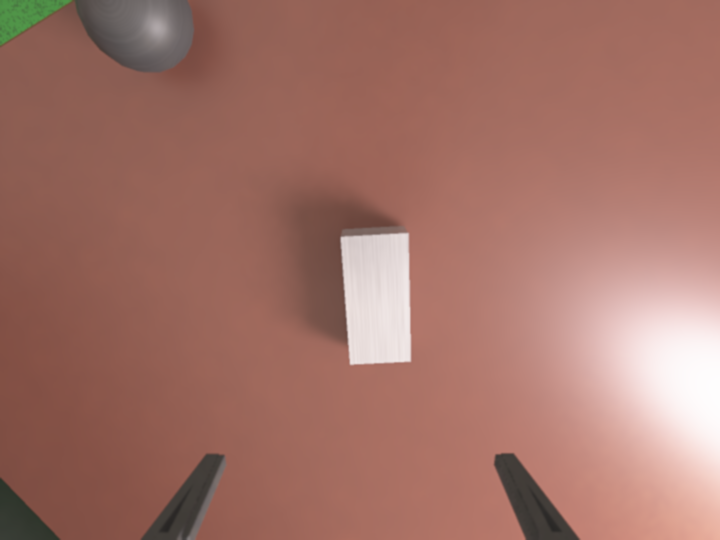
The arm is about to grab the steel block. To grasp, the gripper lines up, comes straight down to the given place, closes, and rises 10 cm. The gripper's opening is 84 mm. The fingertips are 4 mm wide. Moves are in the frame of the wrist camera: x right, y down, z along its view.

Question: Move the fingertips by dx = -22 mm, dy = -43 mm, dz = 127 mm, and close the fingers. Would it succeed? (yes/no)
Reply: no

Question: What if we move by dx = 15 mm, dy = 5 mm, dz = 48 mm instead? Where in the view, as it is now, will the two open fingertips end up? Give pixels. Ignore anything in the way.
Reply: (298, 415) and (489, 415)

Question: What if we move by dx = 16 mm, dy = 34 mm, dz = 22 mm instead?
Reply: (290, 520) and (515, 519)

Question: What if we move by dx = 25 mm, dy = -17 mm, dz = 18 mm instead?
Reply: (312, 386) and (545, 386)

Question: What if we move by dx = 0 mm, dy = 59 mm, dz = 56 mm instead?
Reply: (268, 526) and (451, 525)

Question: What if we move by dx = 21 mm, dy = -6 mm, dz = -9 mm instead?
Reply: (288, 454) and (579, 453)

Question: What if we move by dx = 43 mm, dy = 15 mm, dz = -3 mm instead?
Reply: (364, 513) and (639, 513)
